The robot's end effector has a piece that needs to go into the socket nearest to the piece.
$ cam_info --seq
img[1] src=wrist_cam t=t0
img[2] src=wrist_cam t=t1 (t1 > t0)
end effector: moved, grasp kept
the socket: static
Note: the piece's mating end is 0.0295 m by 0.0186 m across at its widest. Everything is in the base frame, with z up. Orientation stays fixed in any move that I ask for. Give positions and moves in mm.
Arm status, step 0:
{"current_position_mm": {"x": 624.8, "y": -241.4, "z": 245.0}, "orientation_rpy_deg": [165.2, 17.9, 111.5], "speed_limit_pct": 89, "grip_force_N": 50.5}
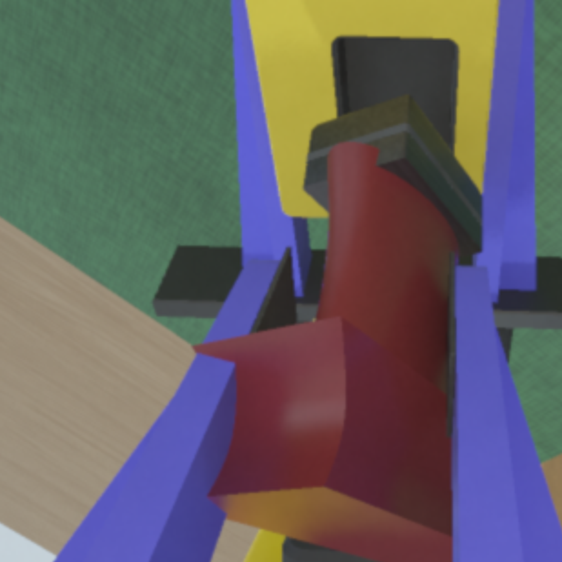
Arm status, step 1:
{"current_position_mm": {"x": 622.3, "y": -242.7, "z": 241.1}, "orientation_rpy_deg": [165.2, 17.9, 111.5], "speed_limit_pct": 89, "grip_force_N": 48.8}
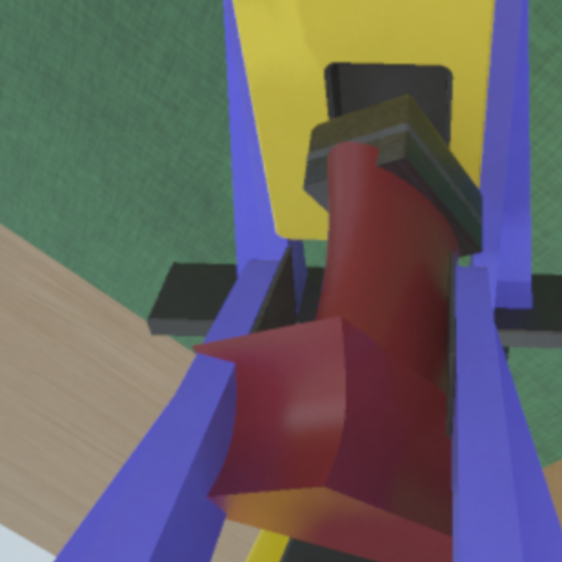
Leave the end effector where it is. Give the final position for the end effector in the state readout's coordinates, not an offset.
{"x": 622.3, "y": -242.7, "z": 241.1}
